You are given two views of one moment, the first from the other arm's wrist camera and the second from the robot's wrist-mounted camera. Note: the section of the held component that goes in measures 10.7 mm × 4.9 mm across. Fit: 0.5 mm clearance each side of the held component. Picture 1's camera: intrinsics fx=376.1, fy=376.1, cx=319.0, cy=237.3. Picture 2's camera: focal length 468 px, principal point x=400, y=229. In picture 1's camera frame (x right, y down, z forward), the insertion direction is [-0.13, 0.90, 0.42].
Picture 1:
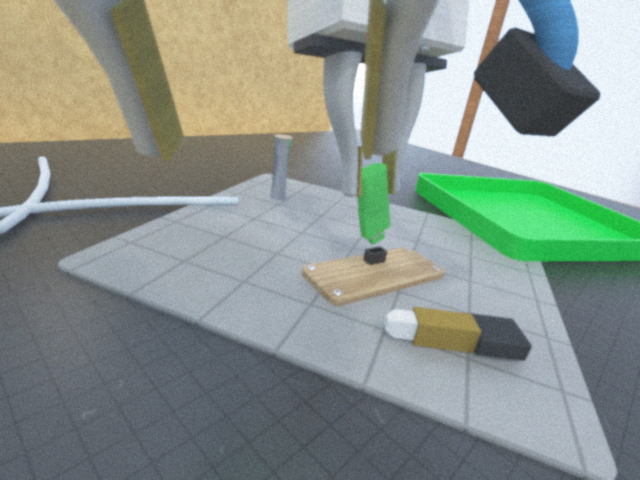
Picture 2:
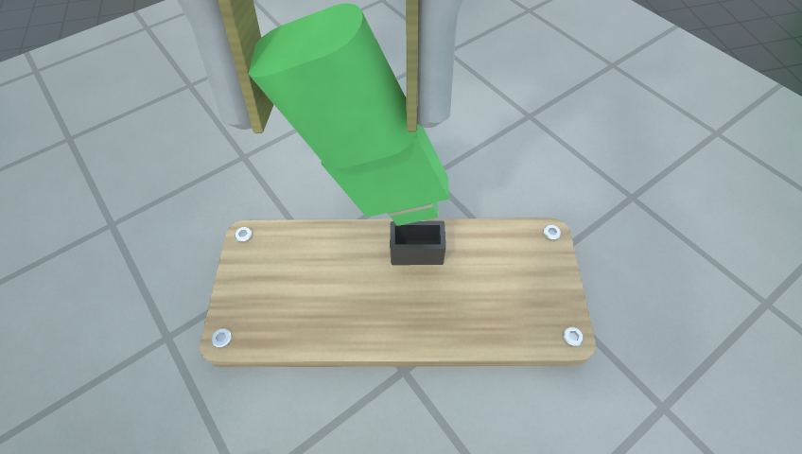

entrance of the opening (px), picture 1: x=376, y=250
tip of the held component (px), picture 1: x=376, y=240
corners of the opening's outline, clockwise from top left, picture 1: x=367, y=249, x=380, y=247, x=385, y=250, x=372, y=253
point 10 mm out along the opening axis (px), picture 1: x=379, y=237
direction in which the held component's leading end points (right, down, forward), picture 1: [0.16, 0.78, 0.60]
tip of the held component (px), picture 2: x=417, y=213
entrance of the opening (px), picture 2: x=417, y=234
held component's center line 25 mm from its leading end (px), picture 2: x=376, y=151
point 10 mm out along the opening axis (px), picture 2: x=418, y=212
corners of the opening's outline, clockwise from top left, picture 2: x=394, y=225, x=439, y=225, x=440, y=244, x=394, y=244
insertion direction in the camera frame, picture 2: [0.01, 0.53, 0.85]
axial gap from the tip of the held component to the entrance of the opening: 6.6 mm
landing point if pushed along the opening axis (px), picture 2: x=417, y=228
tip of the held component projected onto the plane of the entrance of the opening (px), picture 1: x=374, y=248
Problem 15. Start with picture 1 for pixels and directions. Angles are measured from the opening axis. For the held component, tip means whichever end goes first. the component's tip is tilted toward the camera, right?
no
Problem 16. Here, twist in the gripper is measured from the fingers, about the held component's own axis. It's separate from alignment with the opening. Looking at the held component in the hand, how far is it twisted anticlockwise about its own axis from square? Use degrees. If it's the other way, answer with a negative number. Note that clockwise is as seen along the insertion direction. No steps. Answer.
0
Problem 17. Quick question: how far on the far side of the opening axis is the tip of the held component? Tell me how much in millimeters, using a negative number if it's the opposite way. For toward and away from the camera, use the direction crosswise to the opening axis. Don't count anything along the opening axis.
1.4
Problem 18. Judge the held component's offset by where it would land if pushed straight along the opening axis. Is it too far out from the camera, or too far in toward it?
Too far out from the camera, 1.4 mm.
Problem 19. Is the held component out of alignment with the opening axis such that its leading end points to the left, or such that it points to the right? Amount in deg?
13° right
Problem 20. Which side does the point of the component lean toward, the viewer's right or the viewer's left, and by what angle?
The viewer's right, 13°
